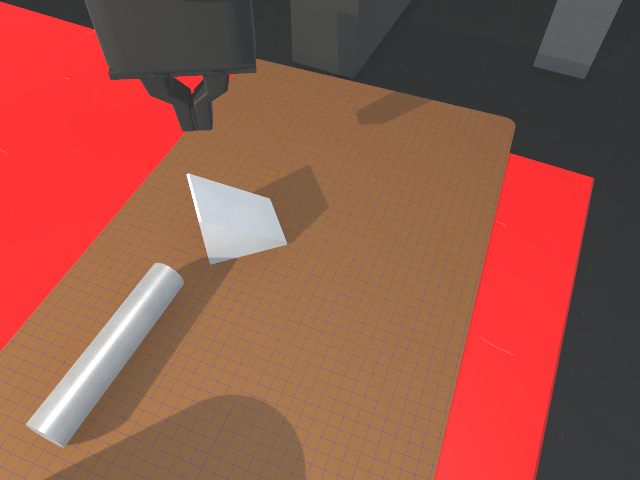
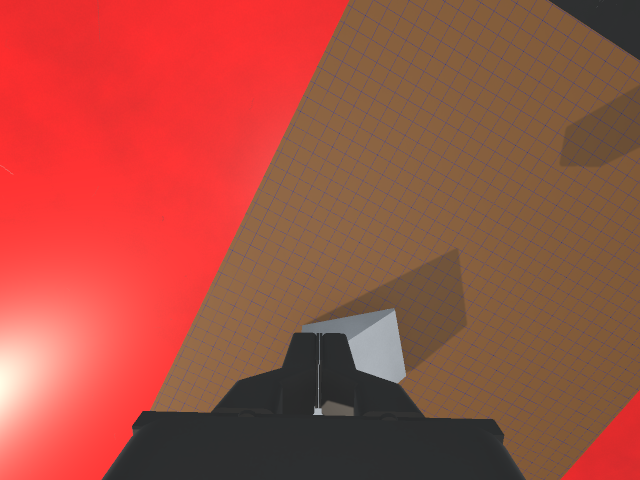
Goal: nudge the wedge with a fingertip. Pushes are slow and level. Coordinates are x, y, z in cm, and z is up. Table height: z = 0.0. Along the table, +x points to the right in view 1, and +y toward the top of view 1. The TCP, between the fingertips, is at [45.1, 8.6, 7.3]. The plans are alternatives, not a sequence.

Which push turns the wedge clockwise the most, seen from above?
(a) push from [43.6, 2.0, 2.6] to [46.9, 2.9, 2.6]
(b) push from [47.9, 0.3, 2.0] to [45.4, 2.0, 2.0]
(b)

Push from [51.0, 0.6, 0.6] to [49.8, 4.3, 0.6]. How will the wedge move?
It slides, and turns counterclockwise by about 30° (seen from above).

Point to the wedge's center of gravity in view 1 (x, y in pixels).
[227, 219]

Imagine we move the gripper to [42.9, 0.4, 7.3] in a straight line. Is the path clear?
Yes.

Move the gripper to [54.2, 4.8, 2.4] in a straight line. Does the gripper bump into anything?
No
